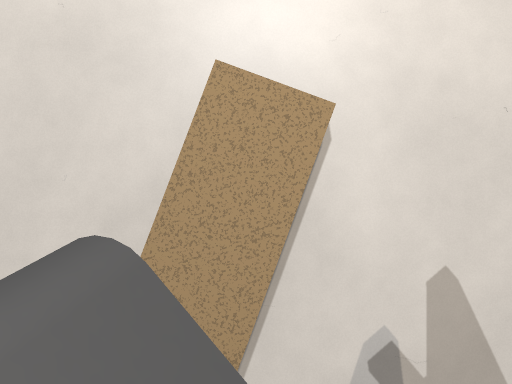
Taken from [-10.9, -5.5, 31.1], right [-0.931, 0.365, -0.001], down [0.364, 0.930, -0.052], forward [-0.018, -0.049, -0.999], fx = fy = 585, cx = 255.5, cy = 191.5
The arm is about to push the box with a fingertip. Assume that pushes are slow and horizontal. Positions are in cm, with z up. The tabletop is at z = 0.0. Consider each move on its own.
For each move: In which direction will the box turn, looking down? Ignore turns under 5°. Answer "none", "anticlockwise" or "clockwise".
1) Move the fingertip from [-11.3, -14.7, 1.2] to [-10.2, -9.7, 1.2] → clockwise
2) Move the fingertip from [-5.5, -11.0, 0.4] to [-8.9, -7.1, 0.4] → none
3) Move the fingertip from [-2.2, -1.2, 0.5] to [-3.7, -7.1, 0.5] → clockwise
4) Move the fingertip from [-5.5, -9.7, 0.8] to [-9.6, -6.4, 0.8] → none
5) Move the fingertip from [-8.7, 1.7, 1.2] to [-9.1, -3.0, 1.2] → clockwise
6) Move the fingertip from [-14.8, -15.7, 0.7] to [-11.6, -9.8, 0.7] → none
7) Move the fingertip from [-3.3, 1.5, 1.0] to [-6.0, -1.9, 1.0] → none
